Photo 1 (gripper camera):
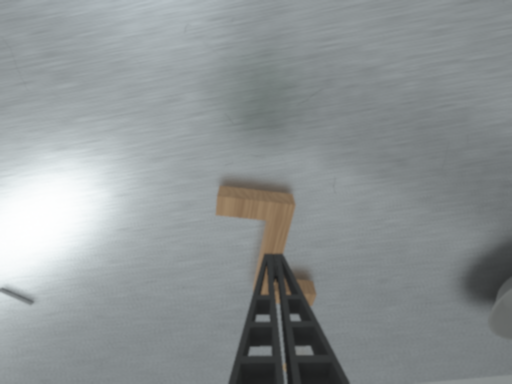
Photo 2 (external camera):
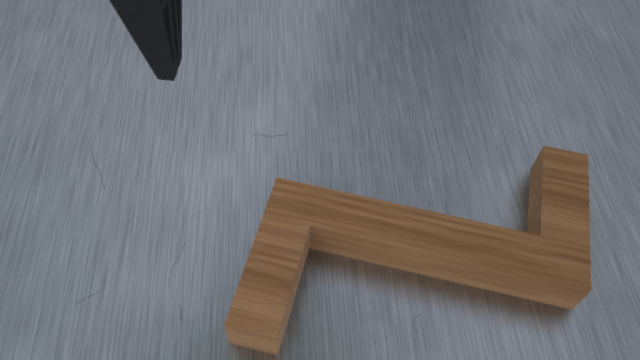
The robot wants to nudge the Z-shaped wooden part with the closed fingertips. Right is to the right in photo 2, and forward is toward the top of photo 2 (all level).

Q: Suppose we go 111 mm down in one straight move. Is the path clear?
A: No
